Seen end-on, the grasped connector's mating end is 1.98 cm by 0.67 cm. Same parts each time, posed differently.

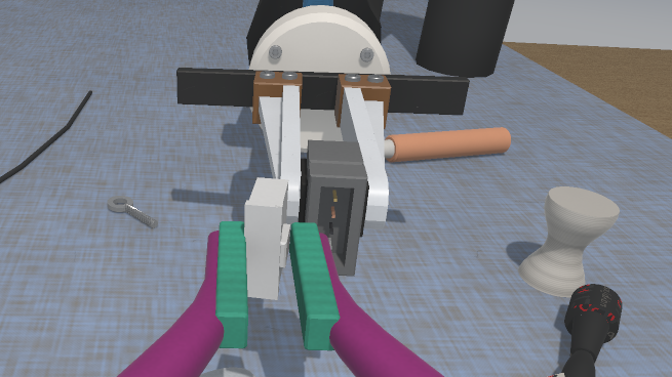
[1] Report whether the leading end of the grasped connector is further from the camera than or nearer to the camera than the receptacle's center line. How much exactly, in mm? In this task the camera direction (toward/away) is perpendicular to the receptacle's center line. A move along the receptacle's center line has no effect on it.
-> 4 mm nearer
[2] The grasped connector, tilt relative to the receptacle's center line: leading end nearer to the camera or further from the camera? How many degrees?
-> 1° further

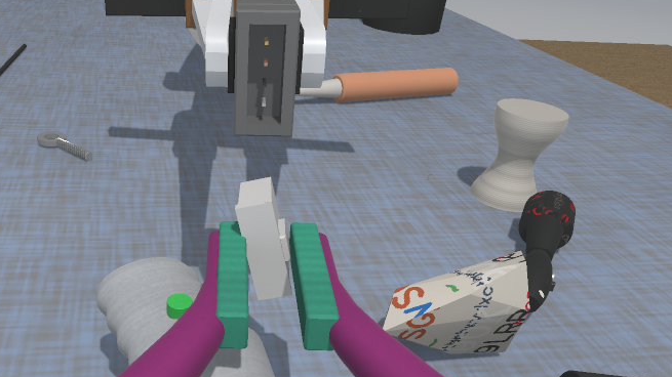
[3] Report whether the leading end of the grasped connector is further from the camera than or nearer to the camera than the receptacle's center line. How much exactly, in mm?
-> 31 mm further
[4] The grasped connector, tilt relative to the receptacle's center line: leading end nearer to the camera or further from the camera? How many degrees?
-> 2° further

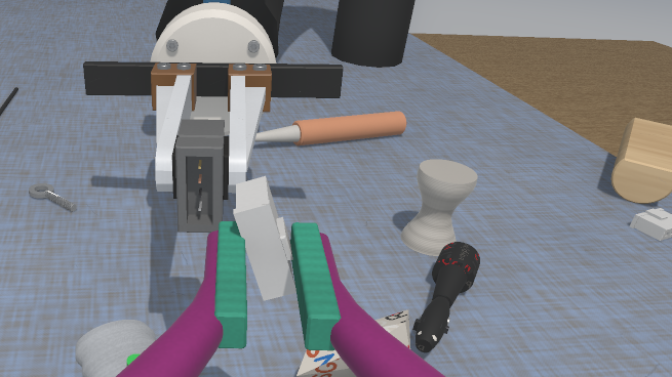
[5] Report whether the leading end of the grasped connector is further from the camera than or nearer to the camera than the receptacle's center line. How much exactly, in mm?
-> 7 mm nearer
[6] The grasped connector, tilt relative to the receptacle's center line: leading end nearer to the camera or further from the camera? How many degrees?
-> 0°

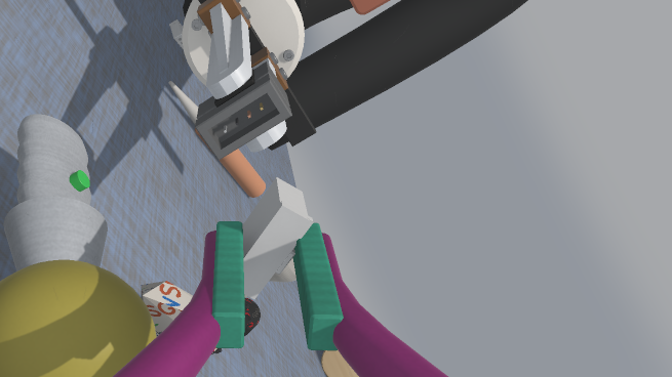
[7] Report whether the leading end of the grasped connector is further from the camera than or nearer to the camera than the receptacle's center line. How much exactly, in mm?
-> 6 mm further
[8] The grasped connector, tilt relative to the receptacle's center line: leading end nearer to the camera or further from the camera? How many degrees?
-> 0°

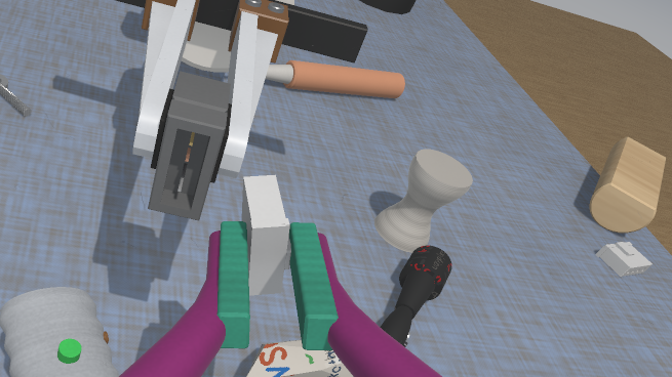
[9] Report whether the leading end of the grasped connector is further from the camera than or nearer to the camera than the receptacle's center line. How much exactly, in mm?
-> 4 mm further
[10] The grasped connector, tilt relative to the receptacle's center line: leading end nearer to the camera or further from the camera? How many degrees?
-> 9° nearer

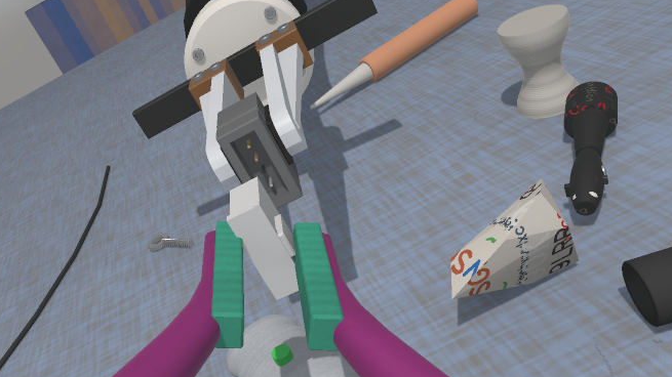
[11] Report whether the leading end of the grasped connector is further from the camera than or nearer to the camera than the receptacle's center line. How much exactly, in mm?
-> 0 mm
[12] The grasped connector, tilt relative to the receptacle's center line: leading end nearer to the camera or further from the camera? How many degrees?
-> 0°

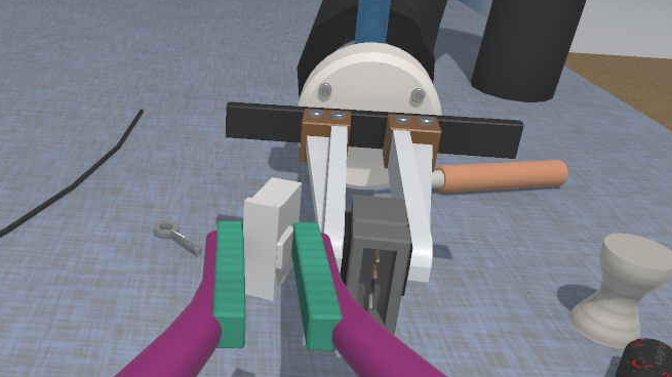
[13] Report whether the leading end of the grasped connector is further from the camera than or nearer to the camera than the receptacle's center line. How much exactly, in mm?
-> 16 mm nearer
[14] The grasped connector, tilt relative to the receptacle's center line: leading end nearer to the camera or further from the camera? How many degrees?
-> 1° further

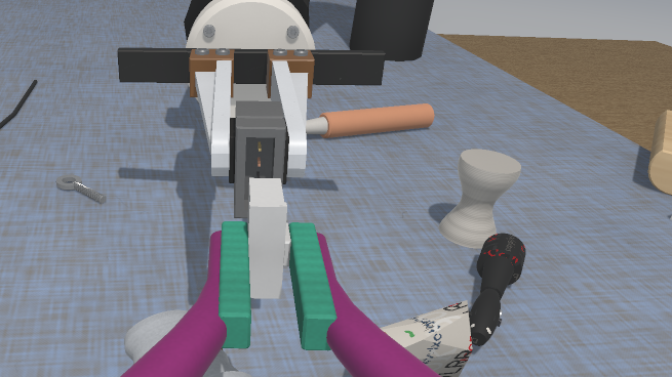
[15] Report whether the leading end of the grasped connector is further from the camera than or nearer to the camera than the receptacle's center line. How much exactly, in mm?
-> 0 mm
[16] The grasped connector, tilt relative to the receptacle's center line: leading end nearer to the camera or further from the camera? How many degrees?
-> 0°
